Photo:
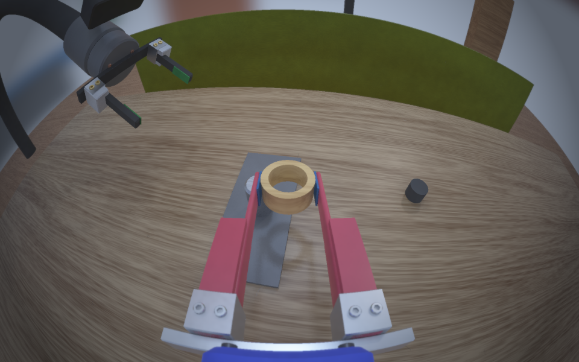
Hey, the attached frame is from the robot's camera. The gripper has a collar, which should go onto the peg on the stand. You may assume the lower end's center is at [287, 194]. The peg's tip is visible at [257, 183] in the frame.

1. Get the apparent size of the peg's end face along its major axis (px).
23
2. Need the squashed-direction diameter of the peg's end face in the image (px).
17
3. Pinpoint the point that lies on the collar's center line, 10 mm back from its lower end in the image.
[287, 184]
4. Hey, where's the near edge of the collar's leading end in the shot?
[291, 214]
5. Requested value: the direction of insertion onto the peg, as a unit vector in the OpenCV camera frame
[0.00, 0.66, 0.75]
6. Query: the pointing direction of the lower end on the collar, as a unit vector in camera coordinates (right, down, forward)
[-0.01, 0.72, 0.70]
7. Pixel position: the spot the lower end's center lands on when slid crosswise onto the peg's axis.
[256, 175]
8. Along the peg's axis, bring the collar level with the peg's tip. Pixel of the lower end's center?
[287, 202]
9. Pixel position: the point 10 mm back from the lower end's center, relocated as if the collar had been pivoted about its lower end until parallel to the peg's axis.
[287, 185]
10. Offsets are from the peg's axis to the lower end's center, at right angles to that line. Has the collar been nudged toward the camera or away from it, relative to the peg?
Toward it
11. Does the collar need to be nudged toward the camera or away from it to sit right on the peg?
Away from it
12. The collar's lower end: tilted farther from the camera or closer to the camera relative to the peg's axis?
Closer
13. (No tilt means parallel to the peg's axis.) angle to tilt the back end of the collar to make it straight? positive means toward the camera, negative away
+5°
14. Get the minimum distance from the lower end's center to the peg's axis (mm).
30.5
